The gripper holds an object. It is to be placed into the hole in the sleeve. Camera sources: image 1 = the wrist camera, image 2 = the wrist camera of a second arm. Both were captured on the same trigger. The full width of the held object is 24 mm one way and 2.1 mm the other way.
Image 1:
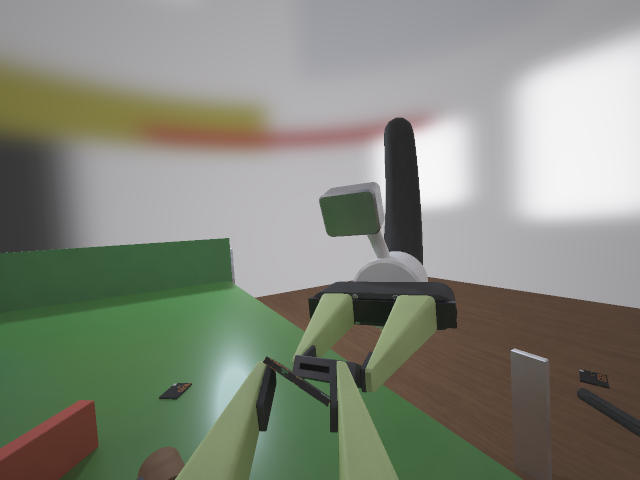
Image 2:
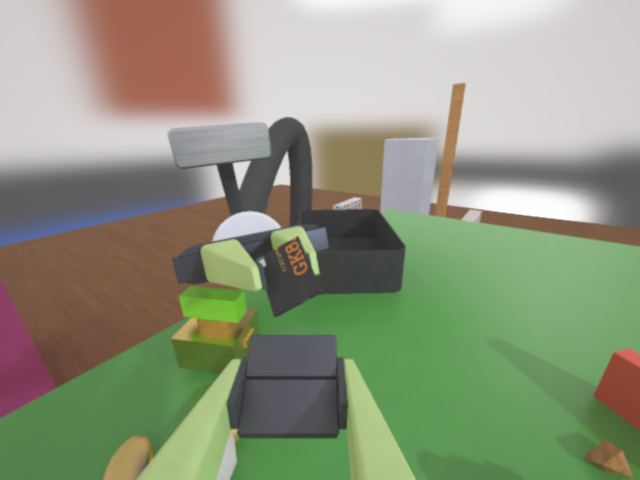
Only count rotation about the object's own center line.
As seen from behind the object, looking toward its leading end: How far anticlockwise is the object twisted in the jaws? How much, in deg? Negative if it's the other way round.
-30

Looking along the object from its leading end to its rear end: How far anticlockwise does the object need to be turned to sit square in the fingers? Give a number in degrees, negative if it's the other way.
-30

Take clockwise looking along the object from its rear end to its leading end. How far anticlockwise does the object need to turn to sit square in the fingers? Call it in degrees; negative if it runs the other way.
+30

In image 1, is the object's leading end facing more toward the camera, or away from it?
Away
